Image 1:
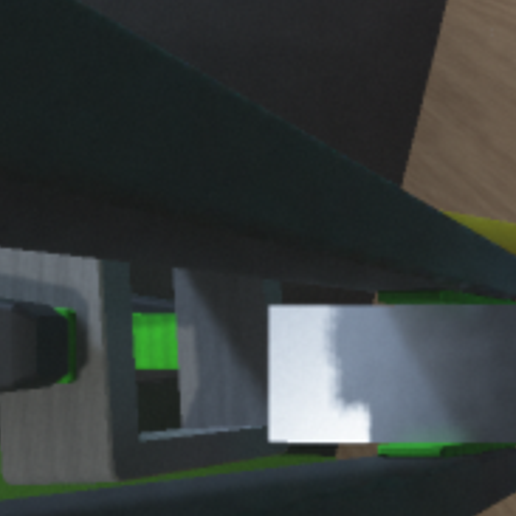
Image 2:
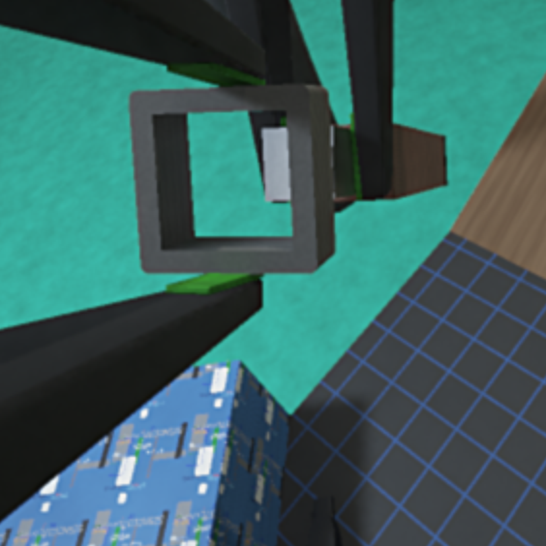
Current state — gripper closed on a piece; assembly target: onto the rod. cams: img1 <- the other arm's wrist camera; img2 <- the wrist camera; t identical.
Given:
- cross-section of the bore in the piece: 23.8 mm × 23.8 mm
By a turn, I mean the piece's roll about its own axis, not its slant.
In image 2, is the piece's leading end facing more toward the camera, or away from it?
Away
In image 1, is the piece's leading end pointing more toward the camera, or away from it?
Toward
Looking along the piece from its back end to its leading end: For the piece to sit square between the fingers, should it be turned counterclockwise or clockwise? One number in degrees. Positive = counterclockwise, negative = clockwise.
-1
